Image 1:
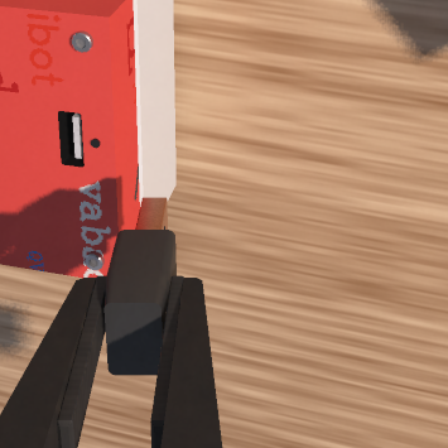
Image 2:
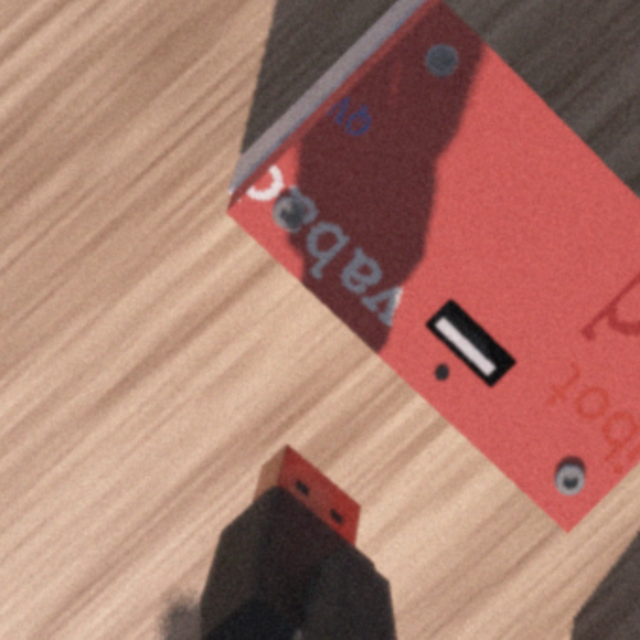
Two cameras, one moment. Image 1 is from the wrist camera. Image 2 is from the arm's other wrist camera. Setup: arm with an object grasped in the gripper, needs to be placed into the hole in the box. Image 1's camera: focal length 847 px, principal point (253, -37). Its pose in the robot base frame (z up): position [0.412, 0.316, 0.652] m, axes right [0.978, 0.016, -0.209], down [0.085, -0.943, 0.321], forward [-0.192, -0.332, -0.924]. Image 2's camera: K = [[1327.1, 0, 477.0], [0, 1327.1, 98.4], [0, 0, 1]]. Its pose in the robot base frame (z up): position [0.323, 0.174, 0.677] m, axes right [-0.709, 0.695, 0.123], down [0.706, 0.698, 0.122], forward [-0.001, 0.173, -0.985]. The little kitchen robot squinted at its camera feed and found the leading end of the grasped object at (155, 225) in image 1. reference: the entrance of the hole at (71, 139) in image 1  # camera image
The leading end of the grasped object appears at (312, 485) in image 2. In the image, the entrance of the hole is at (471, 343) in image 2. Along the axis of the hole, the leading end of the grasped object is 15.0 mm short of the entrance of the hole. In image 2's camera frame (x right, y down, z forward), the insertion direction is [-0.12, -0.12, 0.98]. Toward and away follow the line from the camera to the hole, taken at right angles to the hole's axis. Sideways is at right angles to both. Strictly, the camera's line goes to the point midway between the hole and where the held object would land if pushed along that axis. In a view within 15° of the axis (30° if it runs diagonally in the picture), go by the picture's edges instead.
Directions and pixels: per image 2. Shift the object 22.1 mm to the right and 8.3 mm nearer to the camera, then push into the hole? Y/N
No. Tilt the object's back end 8 degrees to the right and 9 degrees nearer to the camera, pivoting on its tip. Then make that move, and slide it straight in.
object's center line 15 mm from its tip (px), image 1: (145, 277)
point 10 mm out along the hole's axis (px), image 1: (49, 166)
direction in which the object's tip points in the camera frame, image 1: [0.00, -0.29, 0.96]
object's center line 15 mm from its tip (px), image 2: (295, 566)
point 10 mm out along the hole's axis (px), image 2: (480, 368)
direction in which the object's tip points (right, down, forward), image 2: [0.00, -0.29, 0.96]
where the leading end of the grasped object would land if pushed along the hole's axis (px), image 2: (312, 438)
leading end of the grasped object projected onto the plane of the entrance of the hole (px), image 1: (179, 179)
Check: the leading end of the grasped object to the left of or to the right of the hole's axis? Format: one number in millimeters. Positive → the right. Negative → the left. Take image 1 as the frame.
22.7
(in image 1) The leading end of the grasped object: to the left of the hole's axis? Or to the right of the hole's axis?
right
